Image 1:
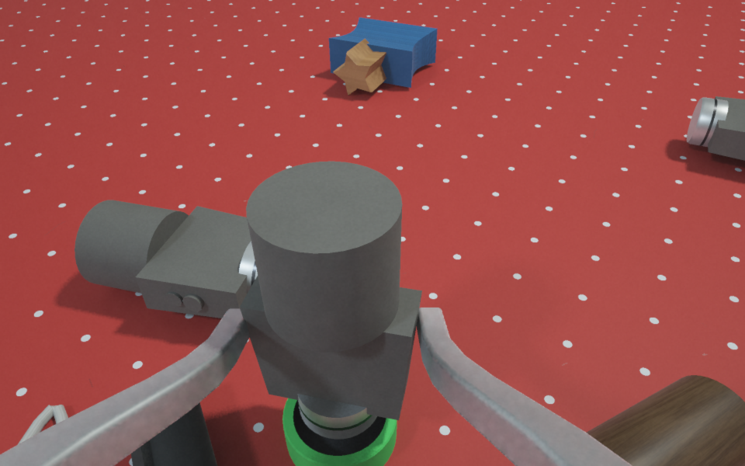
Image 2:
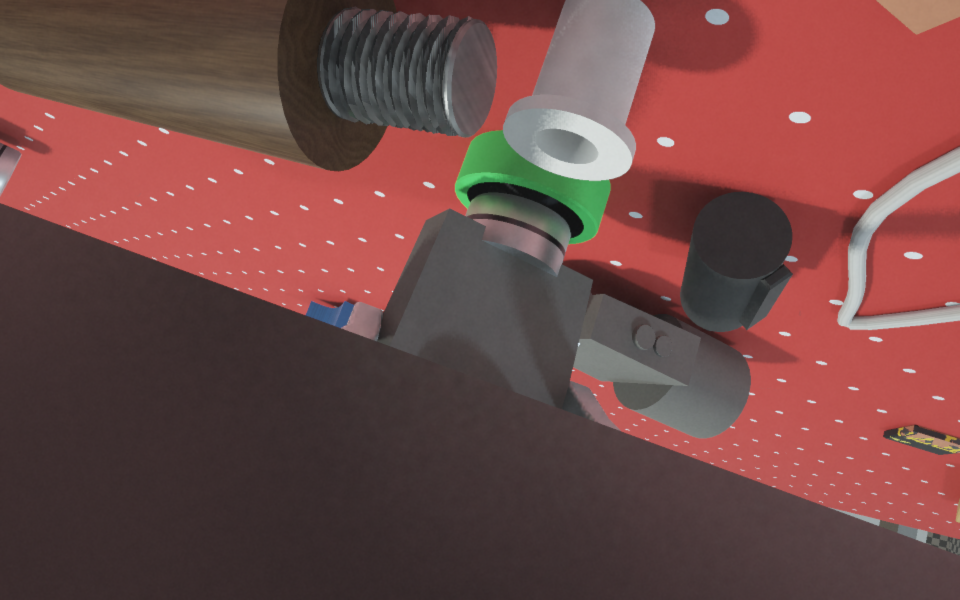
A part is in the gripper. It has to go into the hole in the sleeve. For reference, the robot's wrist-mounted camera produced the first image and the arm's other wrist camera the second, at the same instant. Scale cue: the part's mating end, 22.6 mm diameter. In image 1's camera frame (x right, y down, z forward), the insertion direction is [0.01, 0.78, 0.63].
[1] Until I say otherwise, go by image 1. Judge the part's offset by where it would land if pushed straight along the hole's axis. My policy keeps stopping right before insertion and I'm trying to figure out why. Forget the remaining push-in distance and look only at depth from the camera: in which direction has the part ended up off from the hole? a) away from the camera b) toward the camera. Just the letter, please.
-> a
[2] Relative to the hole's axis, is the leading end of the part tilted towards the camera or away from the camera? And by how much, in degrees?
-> 0 degrees
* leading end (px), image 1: (340, 403)
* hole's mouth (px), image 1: (340, 411)
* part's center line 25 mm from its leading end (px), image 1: (335, 345)
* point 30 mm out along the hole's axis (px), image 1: (334, 340)
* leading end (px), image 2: (521, 217)
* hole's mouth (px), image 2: (524, 212)
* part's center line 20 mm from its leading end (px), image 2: (491, 303)
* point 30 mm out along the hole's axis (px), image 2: (479, 345)
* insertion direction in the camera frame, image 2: [0.32, -0.92, 0.23]
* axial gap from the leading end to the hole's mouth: 0.4 mm
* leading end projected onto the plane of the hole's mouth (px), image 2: (521, 215)
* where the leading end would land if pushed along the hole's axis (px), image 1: (340, 404)
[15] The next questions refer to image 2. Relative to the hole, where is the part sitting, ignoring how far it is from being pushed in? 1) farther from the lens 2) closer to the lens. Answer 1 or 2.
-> 1
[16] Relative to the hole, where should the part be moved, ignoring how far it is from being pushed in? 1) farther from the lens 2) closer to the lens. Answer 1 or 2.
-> 2
